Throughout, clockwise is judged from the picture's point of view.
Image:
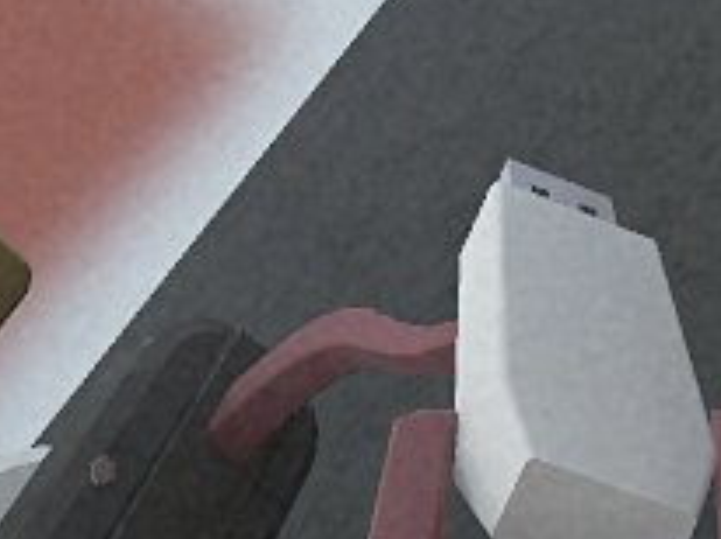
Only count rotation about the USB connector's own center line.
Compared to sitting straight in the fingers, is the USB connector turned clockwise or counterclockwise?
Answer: Clockwise
